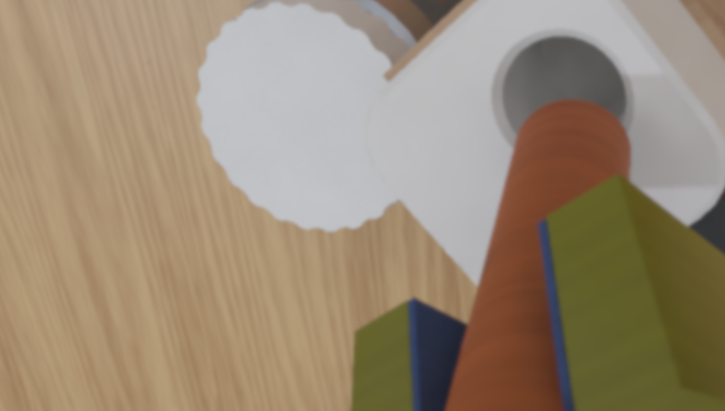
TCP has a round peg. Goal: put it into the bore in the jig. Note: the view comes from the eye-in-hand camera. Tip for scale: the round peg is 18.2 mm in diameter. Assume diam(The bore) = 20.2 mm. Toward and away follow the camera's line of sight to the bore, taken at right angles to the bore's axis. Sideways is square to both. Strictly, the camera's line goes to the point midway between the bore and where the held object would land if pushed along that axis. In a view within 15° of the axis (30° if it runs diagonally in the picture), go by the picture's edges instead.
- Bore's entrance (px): [561, 102]
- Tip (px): [572, 153]
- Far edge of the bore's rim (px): [531, 153]
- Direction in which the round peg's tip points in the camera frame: [0.13, -0.62, 0.77]
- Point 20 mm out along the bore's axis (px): [531, 148]
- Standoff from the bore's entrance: 5.8 mm
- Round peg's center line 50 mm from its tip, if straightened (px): [484, 314]
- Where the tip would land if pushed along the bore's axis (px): [579, 140]
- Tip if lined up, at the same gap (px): [553, 115]
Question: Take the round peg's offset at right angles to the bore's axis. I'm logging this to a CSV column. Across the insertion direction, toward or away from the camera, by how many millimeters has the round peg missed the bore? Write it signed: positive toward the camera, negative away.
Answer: -3.8
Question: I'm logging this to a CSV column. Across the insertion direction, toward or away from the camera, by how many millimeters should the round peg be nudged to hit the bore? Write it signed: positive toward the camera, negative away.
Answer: 3.8
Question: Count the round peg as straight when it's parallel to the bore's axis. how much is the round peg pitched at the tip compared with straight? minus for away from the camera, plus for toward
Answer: +3°
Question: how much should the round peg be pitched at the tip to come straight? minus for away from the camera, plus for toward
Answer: -3°
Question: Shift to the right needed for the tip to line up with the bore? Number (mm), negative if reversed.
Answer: -5.6
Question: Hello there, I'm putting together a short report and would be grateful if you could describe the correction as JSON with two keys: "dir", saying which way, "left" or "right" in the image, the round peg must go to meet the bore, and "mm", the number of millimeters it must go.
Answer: {"dir": "left", "mm": 5.6}
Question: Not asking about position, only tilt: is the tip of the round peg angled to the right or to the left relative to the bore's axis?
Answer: Left
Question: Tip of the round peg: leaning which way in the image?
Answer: Left
